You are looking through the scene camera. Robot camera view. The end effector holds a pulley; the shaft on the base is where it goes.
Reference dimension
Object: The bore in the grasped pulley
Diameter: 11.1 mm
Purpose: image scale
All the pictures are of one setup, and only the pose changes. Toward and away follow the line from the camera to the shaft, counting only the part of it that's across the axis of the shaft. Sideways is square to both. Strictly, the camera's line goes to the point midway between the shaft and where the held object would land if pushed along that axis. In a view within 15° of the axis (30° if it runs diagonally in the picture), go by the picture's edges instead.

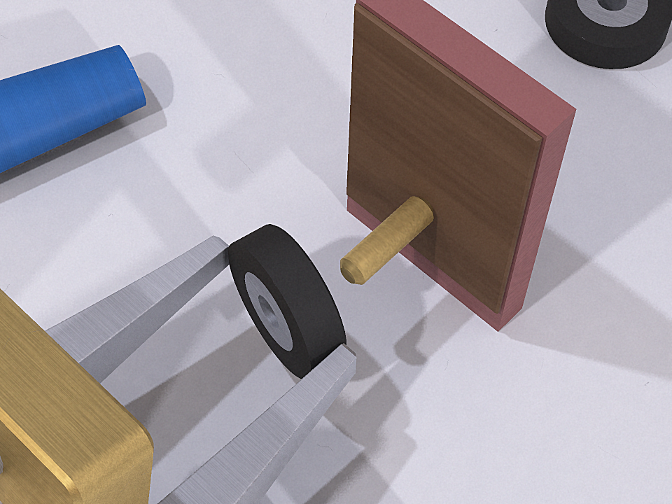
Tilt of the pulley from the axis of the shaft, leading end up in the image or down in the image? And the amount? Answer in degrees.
12 deg down

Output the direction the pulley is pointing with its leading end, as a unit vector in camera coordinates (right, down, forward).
[0.83, -0.46, 0.31]

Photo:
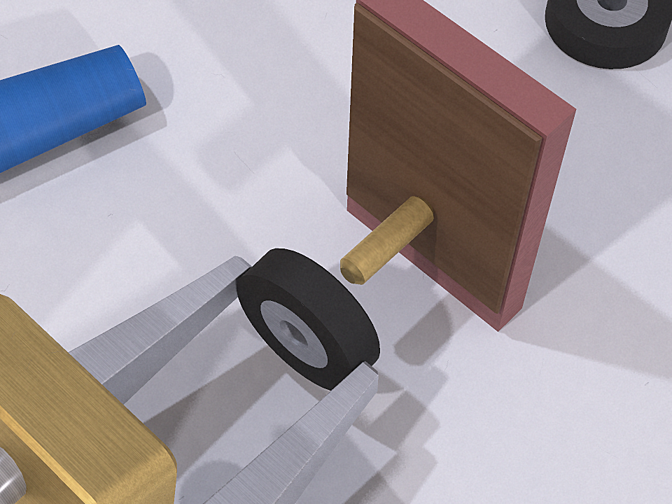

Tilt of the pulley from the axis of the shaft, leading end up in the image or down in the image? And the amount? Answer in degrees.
2 deg up

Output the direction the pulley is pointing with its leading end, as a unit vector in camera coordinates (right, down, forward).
[0.65, -0.64, 0.41]

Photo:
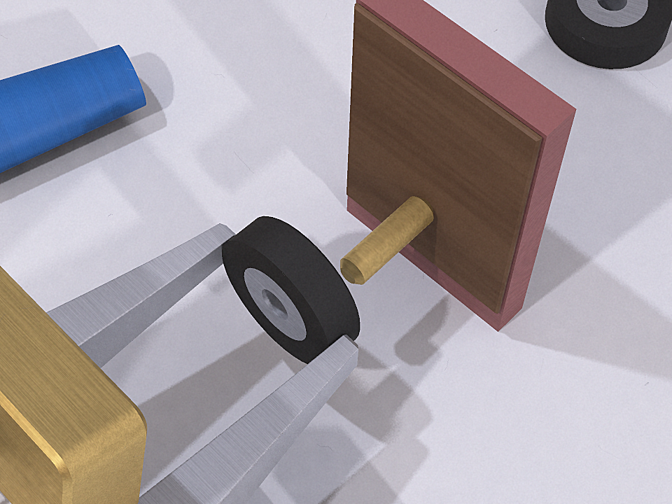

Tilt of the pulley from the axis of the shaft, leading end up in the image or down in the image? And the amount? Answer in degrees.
2 deg down

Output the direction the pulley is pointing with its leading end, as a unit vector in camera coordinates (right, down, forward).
[0.71, -0.59, 0.38]

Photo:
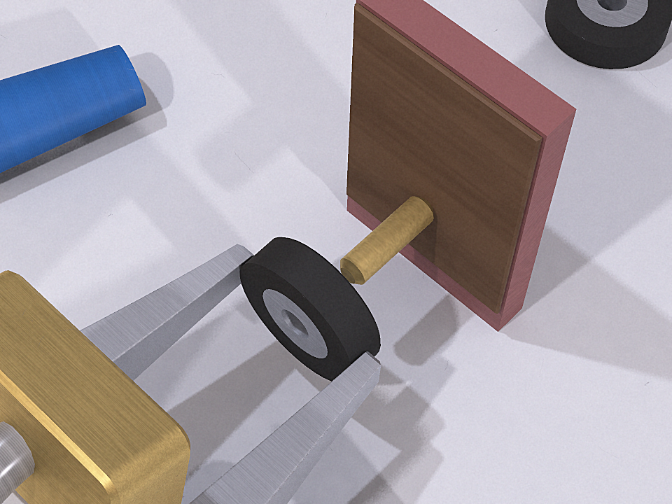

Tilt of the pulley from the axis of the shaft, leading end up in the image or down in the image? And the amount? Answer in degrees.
0 deg

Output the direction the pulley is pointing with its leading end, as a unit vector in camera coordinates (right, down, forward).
[0.69, -0.62, 0.37]

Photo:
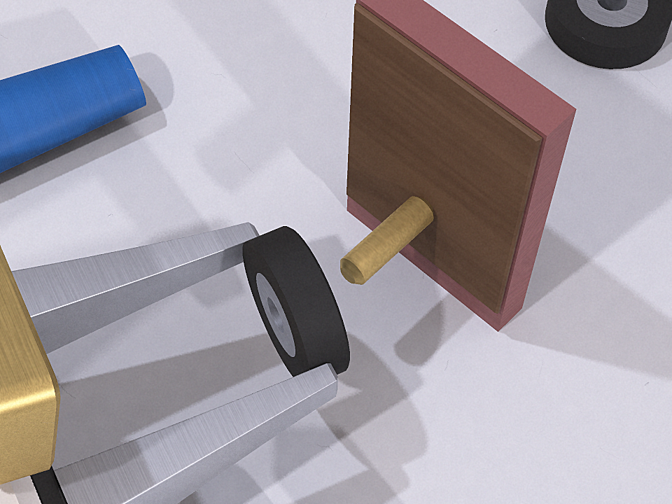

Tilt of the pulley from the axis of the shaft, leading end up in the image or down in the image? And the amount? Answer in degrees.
18 deg down

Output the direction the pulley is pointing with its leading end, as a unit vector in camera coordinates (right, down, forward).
[0.89, -0.37, 0.25]

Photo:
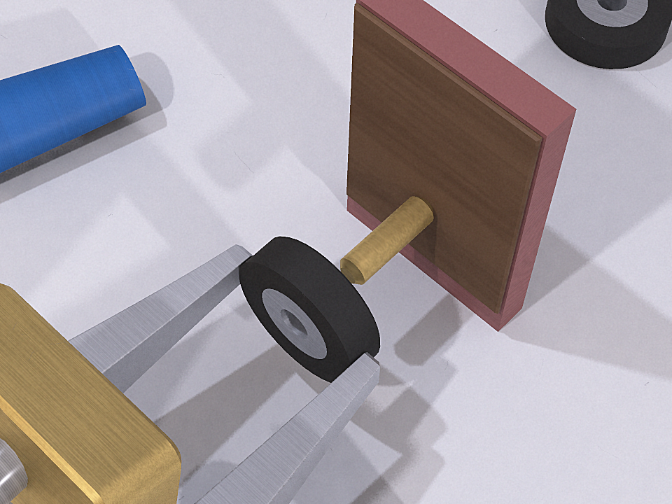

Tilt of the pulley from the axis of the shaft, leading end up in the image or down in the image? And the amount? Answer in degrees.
0 deg

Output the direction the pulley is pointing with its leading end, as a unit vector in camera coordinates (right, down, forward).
[0.69, -0.61, 0.39]
